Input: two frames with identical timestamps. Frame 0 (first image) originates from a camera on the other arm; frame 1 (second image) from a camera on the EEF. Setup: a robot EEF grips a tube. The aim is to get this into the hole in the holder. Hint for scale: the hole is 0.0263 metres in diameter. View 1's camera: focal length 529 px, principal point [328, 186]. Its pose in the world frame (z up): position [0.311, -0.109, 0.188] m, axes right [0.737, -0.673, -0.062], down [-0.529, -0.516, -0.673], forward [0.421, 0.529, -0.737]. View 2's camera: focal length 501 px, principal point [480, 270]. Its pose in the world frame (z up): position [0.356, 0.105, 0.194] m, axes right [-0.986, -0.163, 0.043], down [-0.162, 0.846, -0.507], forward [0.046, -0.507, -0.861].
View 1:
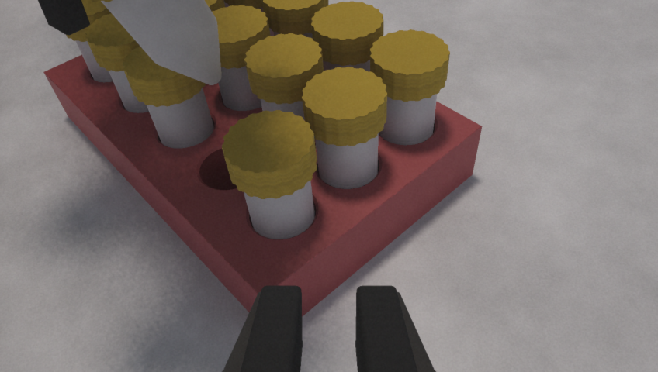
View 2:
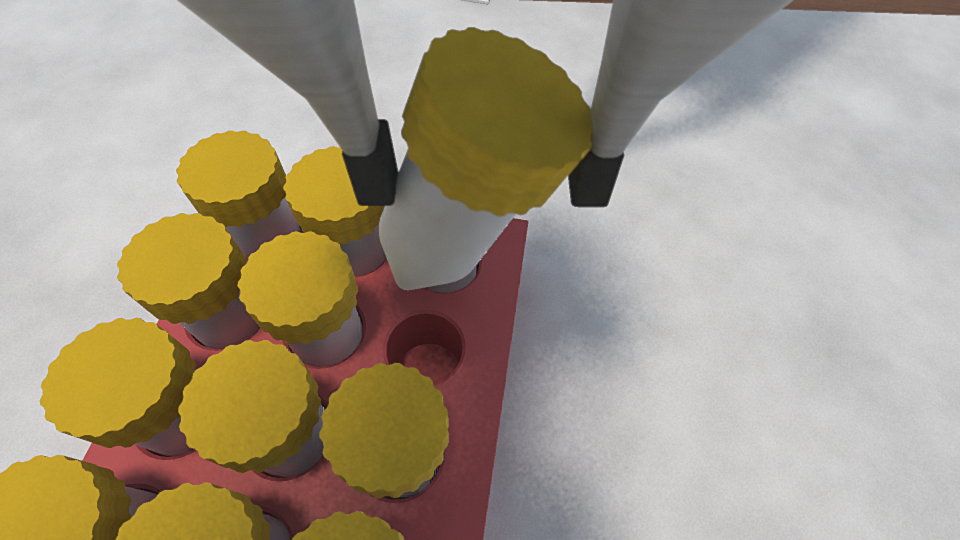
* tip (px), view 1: [213, 78]
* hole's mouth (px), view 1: [229, 165]
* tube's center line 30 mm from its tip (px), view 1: [170, 20]
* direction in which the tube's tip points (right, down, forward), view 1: [0.27, 0.43, 0.86]
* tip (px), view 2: [406, 279]
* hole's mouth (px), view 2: [424, 346]
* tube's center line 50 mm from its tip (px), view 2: [474, 161]
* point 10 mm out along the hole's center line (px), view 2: [422, 335]
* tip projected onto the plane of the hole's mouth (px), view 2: [417, 342]
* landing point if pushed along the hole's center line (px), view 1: [236, 163]
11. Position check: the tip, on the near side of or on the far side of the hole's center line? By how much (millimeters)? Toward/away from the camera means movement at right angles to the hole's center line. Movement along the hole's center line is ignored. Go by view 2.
far side, 2.1 mm
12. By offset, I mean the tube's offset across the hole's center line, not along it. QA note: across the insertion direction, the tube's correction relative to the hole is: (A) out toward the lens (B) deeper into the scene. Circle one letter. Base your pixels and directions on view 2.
A
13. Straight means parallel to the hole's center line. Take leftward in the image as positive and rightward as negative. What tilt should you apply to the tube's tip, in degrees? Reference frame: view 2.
-19°
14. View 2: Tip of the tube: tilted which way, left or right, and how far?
19° to the left
